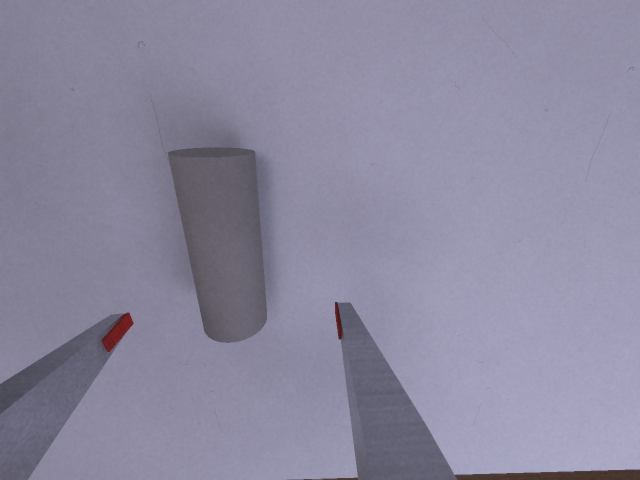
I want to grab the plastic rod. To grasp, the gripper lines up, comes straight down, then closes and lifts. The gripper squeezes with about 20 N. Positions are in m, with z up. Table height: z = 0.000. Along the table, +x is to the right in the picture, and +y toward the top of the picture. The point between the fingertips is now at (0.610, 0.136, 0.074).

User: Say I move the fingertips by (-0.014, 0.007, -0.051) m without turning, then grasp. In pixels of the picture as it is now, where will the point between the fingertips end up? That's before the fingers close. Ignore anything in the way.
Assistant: (230, 243)

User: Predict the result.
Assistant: It's held firmly, and lifts cleanly.
